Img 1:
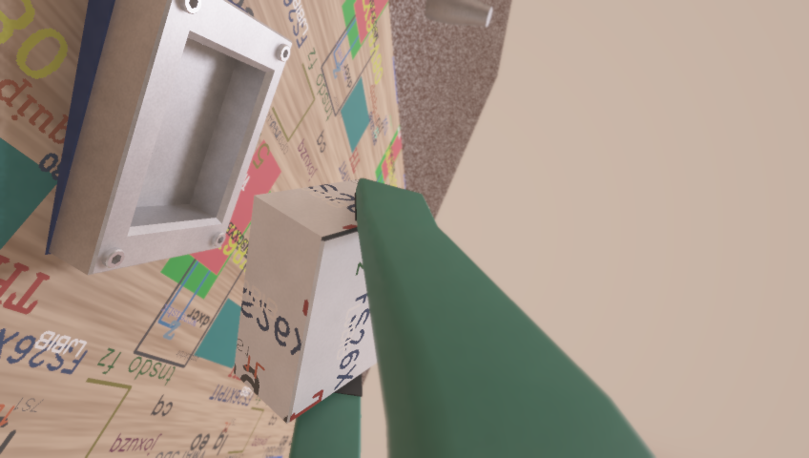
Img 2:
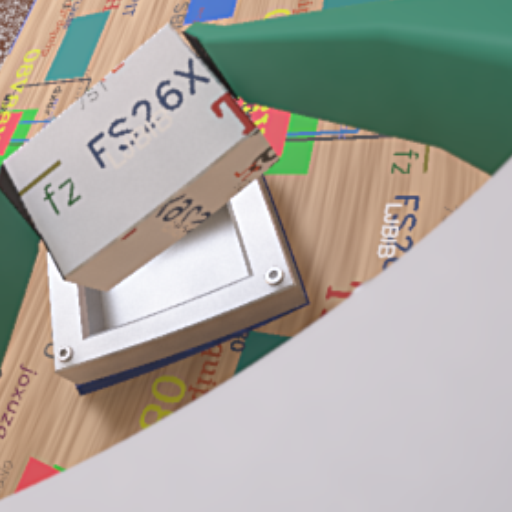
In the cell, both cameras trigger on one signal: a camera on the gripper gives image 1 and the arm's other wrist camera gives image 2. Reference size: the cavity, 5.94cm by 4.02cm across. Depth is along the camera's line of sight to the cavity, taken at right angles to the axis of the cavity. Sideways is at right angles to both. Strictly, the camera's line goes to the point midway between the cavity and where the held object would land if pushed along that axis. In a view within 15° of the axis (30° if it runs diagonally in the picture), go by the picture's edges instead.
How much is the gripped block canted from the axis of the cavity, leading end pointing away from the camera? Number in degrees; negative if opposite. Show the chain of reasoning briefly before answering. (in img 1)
If it were straight, the gripped block would be seen about 69° from end-on
It's seen about 53° from end-on
Its tail end leans 69 - 53 = 16° toward the camera, so its leading end points away from the camera
=> 16
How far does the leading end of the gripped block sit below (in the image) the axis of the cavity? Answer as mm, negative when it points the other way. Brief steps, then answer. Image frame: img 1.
Leading end at (296, 272), cavity at (208, 144)
Gap along the axis ≈ 48.9 mm
Pushed straight in, it lands at (172, 206)
Its miss has a component of 71.6 px down in the image
Scale that way ≈ 3.01 px/mm
Offset = 71.6 / 3.01 = 23.8 mm
=> 23.8
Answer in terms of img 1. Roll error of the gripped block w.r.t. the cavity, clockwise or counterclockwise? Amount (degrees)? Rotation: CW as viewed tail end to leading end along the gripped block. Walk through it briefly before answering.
Across its leading end, its midline runs from (283, 344) to (310, 187)
Matched to the cavity, that would run from (267, 350) to (327, 187)
So it's rolled about 14° counterclockwise
=> Counterclockwise, 14°
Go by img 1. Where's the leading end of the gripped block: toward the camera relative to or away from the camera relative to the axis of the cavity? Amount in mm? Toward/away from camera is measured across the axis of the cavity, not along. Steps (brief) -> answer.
Img 1: leading end at (296, 272), cavity at (208, 144)
Img 2: leading end at (157, 175), cavity at (154, 257)
Let g be the gap along the axis, d the offset away from img 1's camera, and s the offset downward in img 1
s ≈ 23.8 mm
In img 1 it looks 37.7 mm out along the axis: 0.8 g + 0.6 d - 0.05 s = 37.7
In img 2 it looks 16.4 mm across the axis (right is positive): 0.71 d + 0.7 s = 16.4
Solving: g = 48.9 mm, d = -0.4 mm
=> Toward, 0.4 mm
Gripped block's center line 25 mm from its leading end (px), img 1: (354, 313)
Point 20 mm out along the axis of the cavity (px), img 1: (257, 168)
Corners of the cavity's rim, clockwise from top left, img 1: (192, 39), (270, 74), (220, 219), (134, 229)
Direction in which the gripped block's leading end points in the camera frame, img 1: [-0.78, -0.42, 0.47]
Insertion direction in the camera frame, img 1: [-0.88, -0.43, 0.19]
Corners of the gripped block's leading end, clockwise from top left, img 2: (52, 186), (199, 65), (277, 159), (109, 289)
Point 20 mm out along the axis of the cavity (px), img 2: (129, 231)
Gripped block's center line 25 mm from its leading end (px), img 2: (119, 148)
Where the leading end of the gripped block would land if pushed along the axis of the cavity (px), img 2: (217, 250)
